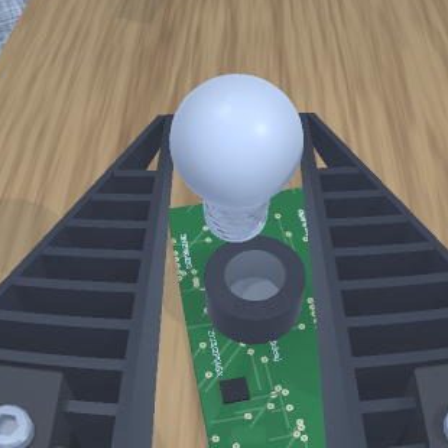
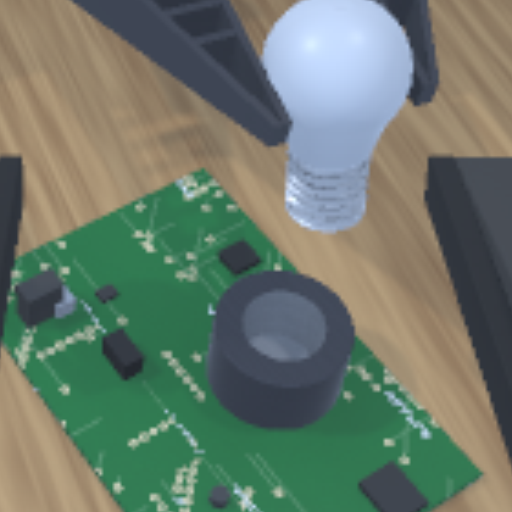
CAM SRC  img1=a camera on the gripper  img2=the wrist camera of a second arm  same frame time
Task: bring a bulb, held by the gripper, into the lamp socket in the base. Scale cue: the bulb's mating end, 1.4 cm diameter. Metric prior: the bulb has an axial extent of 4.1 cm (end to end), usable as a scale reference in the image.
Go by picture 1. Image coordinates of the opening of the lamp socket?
(255, 274)
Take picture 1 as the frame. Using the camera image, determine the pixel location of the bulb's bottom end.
(235, 215)
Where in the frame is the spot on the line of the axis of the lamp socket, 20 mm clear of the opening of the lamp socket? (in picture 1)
(256, 229)
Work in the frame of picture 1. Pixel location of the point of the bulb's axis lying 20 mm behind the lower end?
(236, 167)
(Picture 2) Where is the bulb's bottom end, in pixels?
(325, 207)
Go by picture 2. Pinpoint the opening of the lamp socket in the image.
(284, 325)
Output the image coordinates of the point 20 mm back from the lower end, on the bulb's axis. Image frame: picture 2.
(332, 113)
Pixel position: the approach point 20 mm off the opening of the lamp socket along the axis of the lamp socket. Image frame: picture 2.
(299, 258)
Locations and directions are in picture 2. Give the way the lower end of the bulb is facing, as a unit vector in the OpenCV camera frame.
[0.01, 0.79, 0.61]
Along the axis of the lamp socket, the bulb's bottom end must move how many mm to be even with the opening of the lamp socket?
29.0 mm
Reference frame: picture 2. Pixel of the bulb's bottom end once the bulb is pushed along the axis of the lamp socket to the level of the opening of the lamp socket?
(301, 307)
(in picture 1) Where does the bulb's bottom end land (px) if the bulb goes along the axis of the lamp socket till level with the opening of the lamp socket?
(236, 283)
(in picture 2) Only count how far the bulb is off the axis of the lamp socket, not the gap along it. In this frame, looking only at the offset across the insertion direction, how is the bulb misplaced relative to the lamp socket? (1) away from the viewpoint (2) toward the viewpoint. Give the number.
1
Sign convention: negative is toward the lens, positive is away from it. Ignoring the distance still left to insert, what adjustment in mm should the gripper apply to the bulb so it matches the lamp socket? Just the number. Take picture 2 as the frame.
-4.9
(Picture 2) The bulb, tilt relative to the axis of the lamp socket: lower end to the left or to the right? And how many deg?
7 deg right
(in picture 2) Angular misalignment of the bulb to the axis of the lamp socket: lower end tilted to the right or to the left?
right
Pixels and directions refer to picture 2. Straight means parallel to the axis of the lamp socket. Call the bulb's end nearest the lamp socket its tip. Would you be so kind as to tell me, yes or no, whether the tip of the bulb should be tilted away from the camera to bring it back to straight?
Yes
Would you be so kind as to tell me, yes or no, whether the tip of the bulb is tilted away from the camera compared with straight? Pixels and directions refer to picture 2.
No
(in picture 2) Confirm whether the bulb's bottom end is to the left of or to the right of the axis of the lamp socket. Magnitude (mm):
2.3 mm right
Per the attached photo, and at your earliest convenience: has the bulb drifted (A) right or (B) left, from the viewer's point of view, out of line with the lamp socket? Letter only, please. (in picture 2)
A
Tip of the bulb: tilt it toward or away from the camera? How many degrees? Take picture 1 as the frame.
Toward, 10°
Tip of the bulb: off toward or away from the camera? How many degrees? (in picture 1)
Away, 10°
